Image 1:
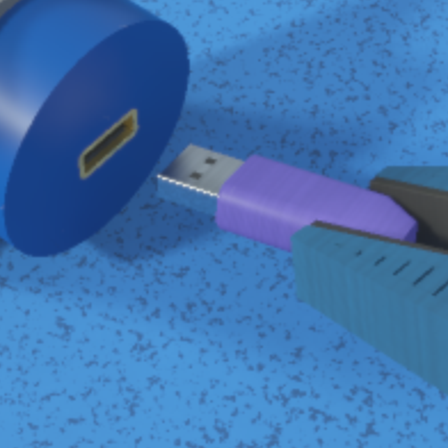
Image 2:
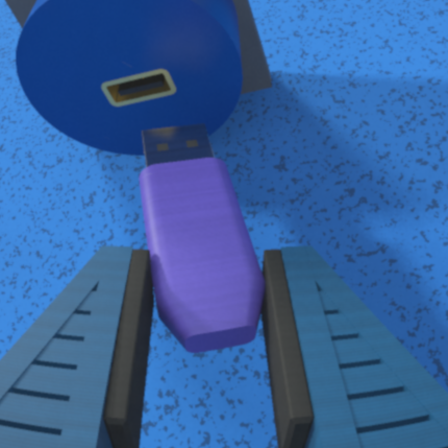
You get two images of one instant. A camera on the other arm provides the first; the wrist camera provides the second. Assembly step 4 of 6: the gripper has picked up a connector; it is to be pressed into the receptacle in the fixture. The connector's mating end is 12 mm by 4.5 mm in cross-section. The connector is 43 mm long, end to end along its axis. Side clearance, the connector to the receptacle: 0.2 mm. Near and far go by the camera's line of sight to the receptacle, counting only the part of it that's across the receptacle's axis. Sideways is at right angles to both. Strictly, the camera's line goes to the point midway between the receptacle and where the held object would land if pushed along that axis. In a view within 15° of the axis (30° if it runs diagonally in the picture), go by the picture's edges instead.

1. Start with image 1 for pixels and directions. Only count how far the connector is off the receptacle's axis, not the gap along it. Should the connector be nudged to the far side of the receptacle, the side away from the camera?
No
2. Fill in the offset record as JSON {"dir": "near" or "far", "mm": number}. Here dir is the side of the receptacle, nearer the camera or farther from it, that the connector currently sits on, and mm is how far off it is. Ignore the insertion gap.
{"dir": "far", "mm": 8}
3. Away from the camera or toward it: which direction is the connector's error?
Away from the camera.
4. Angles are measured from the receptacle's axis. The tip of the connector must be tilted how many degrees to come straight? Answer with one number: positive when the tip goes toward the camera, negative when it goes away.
-2°
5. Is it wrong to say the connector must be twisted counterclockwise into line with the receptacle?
No
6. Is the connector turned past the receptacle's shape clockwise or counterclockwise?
clockwise
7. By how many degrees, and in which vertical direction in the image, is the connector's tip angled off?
14° down
